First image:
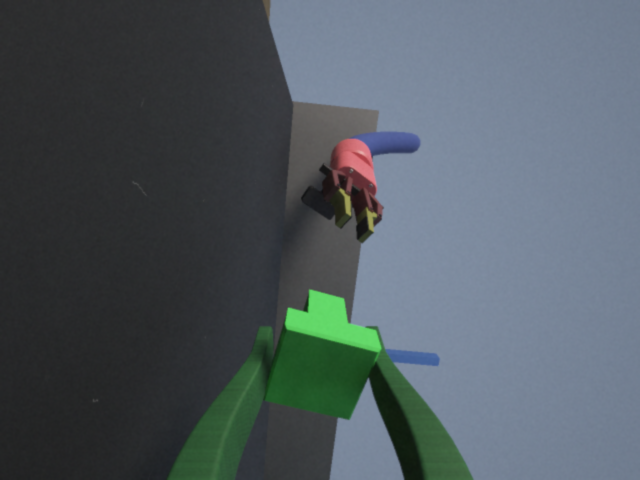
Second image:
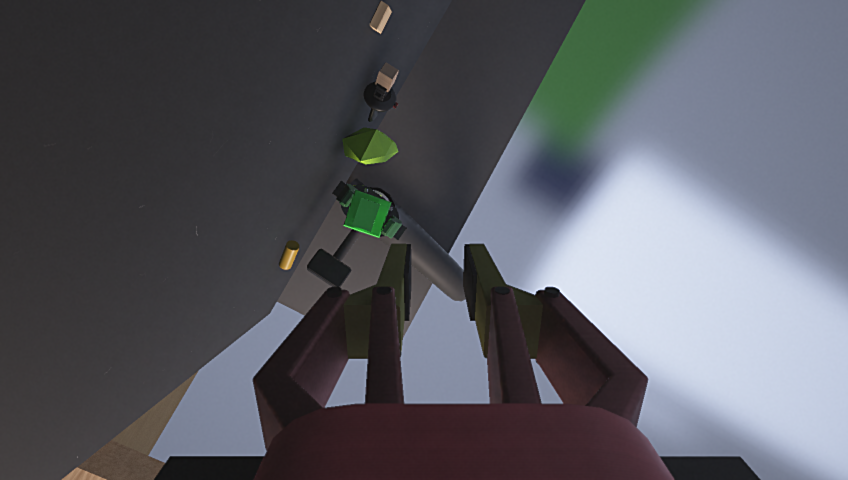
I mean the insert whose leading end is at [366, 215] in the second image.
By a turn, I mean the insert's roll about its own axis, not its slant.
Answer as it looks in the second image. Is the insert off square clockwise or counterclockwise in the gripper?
counterclockwise

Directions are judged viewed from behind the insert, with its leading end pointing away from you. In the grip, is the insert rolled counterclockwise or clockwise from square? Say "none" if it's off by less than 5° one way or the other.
clockwise
